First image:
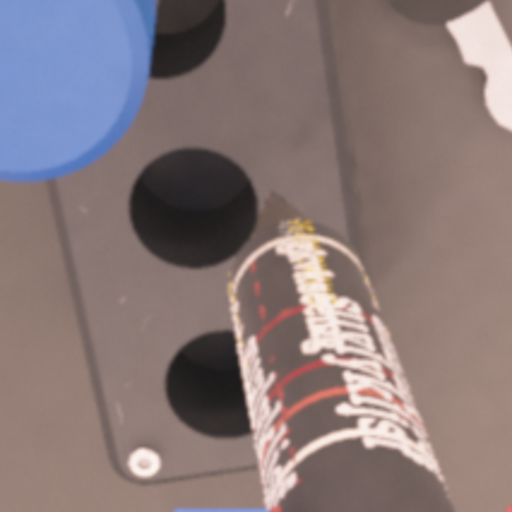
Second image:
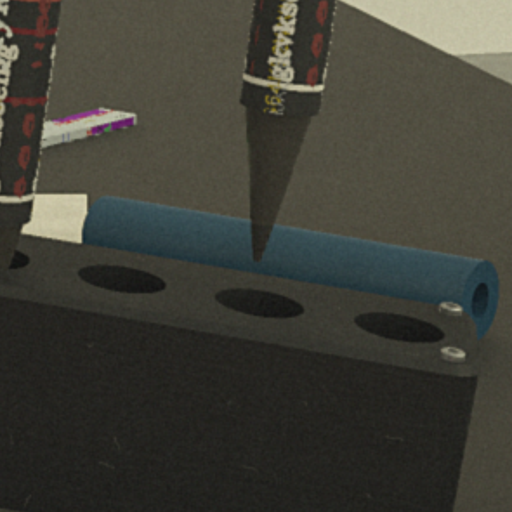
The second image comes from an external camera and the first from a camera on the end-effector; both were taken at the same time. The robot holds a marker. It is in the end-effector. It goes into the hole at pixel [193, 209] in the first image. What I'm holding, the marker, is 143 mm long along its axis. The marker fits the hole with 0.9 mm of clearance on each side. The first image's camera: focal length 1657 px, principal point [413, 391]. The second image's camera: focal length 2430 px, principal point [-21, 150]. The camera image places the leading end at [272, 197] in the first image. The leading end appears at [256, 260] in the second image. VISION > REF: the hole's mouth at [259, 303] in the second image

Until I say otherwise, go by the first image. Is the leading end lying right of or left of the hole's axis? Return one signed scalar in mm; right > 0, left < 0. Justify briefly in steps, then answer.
Leading end at [272, 197], hole at [193, 209]
Gap along the axis ≈ 5.4 mm
Pushed straight in, it lands at [271, 183]
Its miss has a component of 78.4 px right
Scale that way ≈ 7.25 px/mm
Offset = 78.4 / 7.25 = 10.8 mm
=> 10.8
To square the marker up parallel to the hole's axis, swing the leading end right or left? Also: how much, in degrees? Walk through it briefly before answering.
Leading end at [272, 197]
50 mm back along its center line: [314, 347]
If it were straight, that would be at [287, 358]
The difference has a component of 27.0 px right
At about 9.19 px/mm, that's 27.0 / 9.19 = 2.9 mm
Its rear end leans asin(2.9 / 50) = 3° that way, so its leading end points left
=> right, 3°
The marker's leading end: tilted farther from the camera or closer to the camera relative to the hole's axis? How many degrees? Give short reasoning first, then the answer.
Leading end at [272, 197]
50 mm back along its center line: [314, 347]
If it were straight, that would be at [287, 358]
The difference has a component of 9.6 px closer to the camera
At about 8.27 px/mm, that's 9.6 / 8.27 = 1.2 mm
Its rear end leans asin(1.2 / 50) = 1° that way, so its leading end points farther from the camera
=> farther, 1°
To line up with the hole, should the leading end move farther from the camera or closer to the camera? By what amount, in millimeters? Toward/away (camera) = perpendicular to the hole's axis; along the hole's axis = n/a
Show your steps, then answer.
The first image: leading end at [272, 197], hole at [193, 209]
The second image: leading end at [256, 260], hole at [259, 303]
Let g be the gap along the axis, d the offset away from the first image's camera, and s the offset to the right in the first image
s ≈ 10.8 mm
In the first image it looks -2.1 mm out along the axis: 0.36 g + 0.93 d - 0.06 s = -2.1
In the second image it looks 8.4 mm out along the axis: 0.96 g - 0.04 d + 0.28 s = 8.4
Solving: g = 5.4 mm, d = -3.7 mm
=> farther, 3.7 mm
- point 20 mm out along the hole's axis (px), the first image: [192, 265]
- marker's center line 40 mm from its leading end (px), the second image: [285, 66]
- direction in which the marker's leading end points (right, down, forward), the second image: [-0.12, 0.98, 0.18]
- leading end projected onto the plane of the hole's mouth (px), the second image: [252, 285]
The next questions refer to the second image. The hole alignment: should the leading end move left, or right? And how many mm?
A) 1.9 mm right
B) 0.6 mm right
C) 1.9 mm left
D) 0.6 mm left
A
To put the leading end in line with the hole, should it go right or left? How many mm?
right, 1.9 mm
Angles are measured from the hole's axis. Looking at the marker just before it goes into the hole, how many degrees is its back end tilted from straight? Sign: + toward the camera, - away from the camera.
-4°
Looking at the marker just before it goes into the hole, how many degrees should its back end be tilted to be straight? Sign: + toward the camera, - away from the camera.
+4°
